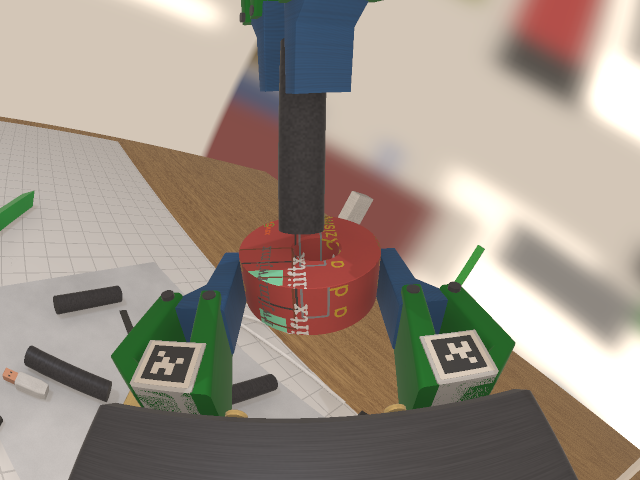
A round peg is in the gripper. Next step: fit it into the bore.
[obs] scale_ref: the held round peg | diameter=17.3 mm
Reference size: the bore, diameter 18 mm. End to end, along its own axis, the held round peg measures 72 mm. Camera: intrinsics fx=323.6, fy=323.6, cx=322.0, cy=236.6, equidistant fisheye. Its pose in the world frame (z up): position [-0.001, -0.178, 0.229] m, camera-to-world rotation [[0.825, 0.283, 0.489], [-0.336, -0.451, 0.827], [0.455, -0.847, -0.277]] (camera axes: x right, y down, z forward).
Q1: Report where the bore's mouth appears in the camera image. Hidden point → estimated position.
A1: (316, 247)
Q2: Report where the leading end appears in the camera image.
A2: (301, 229)
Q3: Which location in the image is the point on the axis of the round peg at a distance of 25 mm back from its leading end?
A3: (301, 163)
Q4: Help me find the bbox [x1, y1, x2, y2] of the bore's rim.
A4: [293, 236, 339, 259]
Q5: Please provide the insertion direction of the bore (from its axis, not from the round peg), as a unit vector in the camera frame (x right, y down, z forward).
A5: [0.00, 0.88, 0.48]
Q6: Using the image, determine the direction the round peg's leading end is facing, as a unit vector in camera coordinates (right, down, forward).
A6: [-0.01, 0.97, 0.24]
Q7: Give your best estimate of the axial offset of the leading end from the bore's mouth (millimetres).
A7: 7.1
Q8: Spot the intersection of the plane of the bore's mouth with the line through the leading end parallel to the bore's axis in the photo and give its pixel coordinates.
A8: (302, 245)
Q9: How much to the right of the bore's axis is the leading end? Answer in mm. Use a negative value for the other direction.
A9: -5.5
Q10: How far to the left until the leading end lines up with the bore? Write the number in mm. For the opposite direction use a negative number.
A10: -5.5
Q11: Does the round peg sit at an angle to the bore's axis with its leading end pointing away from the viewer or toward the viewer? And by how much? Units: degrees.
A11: 15° toward
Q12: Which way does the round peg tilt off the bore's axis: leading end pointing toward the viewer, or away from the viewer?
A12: toward
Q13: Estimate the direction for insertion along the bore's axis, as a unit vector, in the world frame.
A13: [0.49, 0.00, -0.87]
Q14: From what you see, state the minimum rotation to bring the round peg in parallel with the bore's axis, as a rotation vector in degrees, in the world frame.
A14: [12, -6, 7]
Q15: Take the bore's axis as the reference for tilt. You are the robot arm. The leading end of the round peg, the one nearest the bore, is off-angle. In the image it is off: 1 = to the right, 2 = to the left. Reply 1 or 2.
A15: 2
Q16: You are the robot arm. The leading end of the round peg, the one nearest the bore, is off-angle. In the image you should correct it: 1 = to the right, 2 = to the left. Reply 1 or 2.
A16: 1
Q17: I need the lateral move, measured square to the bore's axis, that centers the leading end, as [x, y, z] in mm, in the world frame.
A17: [4.2, -3.2, 2.3]
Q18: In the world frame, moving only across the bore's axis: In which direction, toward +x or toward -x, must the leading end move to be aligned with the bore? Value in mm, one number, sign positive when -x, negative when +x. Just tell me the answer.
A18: -4.2
